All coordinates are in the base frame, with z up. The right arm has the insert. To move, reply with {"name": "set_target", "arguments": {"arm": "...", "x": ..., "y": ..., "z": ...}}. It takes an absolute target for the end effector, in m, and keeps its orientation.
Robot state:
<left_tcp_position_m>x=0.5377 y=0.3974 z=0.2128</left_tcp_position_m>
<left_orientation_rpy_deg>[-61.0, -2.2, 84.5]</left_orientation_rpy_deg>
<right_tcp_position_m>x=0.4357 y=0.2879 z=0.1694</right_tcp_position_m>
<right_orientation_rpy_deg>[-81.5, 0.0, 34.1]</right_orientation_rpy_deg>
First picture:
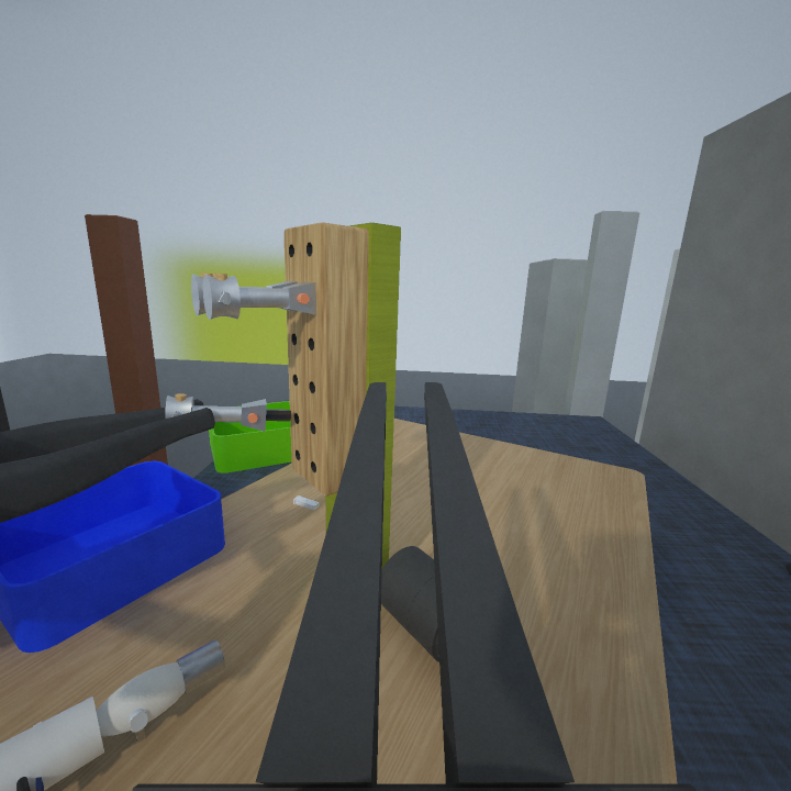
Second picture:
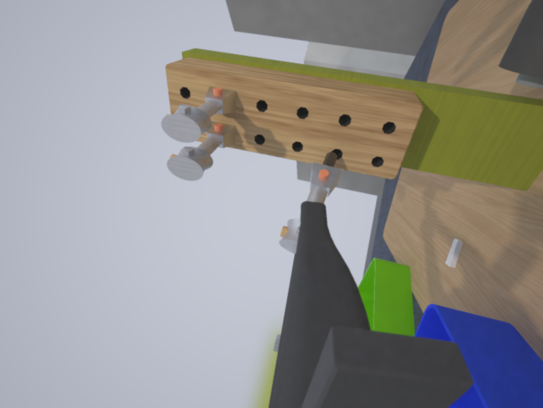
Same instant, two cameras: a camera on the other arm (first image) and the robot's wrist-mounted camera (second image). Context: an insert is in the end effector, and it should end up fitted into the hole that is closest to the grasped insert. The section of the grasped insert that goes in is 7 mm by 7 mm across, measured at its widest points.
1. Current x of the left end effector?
0.5377 m
